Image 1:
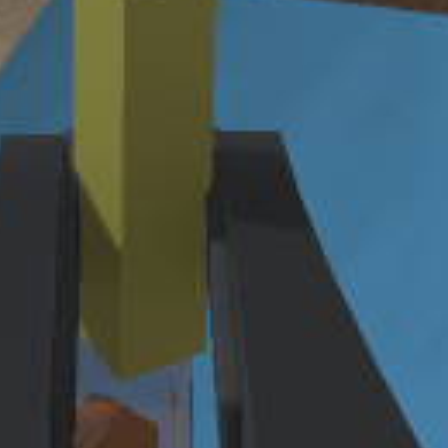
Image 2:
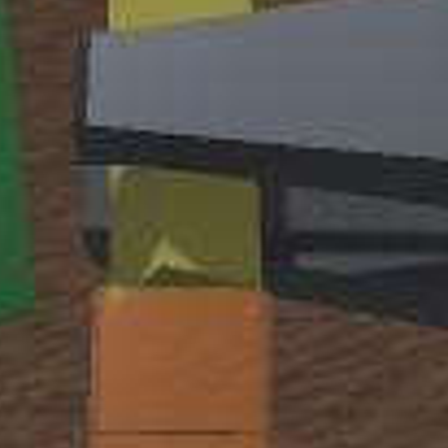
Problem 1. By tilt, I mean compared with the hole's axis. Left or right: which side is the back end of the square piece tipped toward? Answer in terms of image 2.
Left
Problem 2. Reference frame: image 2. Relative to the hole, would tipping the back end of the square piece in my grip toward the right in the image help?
Yes
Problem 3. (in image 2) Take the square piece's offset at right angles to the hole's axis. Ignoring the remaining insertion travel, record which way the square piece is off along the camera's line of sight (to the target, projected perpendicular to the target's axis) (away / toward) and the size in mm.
Away, 1.8 mm
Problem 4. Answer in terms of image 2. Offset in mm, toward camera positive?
-1.8 mm
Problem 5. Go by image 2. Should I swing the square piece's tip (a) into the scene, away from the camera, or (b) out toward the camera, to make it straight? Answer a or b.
a
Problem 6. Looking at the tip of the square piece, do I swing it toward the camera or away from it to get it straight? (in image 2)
Away
